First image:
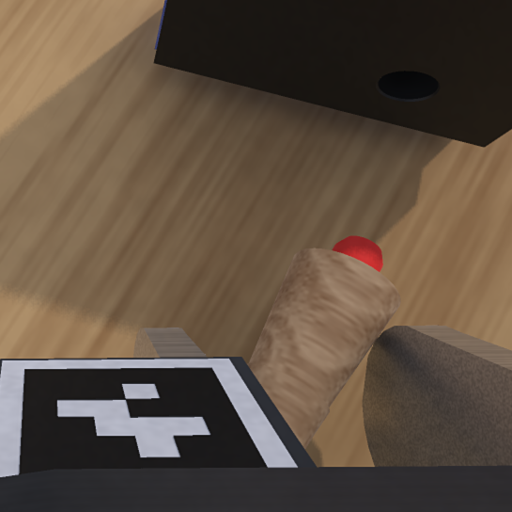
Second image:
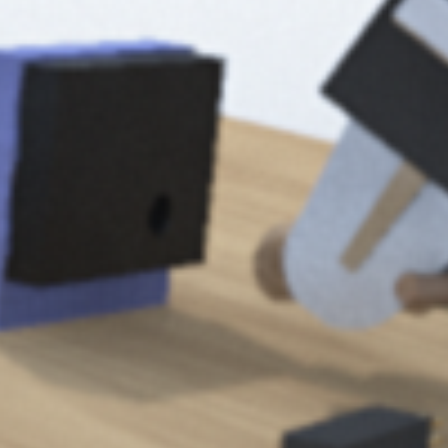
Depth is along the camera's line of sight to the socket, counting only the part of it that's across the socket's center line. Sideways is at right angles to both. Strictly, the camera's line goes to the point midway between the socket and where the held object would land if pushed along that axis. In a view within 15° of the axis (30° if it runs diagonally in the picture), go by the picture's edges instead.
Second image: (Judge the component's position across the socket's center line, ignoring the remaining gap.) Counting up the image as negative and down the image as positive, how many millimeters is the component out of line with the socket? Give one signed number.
+3.3 mm
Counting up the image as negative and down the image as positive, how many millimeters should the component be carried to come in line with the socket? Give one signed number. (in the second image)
-3.3 mm
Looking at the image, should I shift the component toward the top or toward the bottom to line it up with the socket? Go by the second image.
Shift it toward the top of the image.
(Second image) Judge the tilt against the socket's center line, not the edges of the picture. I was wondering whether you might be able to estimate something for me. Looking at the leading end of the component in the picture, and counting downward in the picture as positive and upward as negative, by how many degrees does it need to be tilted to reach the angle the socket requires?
-3°
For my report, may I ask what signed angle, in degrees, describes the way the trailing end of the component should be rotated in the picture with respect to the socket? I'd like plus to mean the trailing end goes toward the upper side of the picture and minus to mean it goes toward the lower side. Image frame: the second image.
-3°
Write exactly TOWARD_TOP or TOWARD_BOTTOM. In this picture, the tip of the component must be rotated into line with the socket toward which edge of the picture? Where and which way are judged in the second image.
TOWARD_TOP
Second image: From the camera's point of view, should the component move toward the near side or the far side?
Toward the near side.
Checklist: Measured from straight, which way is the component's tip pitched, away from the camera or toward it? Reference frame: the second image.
The tip is pitched 17° away from the camera.
